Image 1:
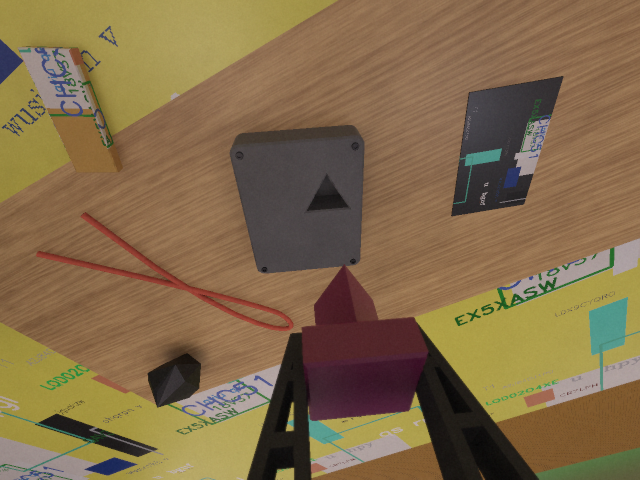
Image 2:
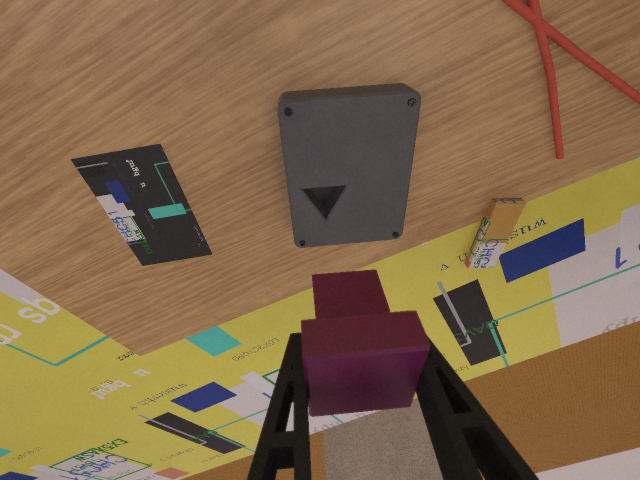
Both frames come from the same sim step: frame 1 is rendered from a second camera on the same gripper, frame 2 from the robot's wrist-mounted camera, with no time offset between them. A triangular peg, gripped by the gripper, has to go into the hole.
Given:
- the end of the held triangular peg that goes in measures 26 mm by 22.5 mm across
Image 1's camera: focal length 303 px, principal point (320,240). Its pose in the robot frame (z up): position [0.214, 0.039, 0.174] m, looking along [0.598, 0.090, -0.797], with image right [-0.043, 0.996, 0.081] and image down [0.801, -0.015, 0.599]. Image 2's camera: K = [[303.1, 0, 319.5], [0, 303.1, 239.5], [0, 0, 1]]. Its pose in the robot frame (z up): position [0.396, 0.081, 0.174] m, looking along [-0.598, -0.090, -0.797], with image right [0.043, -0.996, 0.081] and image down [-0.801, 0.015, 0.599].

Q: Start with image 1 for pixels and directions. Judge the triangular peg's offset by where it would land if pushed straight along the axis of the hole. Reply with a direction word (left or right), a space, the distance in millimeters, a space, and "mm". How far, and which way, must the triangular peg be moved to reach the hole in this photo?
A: right 1.0 mm
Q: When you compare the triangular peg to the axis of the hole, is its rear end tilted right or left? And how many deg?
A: 0°
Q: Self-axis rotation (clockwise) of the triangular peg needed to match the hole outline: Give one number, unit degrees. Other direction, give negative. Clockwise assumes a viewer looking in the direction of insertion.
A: -1
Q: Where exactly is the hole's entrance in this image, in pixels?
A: (327,199)
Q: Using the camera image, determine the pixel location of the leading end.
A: (343,288)
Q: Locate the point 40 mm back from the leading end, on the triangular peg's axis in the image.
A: (361,379)
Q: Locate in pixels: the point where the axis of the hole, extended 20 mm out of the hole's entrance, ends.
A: (331,216)
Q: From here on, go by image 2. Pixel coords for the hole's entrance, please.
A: (324,199)
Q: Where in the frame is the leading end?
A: (343,283)
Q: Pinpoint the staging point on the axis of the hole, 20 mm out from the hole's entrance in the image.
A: (328,216)
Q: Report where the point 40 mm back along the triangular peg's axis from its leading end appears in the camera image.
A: (361,374)
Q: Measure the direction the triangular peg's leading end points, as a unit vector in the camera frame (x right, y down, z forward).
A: [-0.08, -0.60, 0.80]
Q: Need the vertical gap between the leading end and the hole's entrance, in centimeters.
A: 7.41 cm
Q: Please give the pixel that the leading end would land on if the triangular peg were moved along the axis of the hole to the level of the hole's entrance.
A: (326,196)
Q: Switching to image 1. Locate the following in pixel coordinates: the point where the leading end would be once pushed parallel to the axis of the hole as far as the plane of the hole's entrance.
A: (326,201)
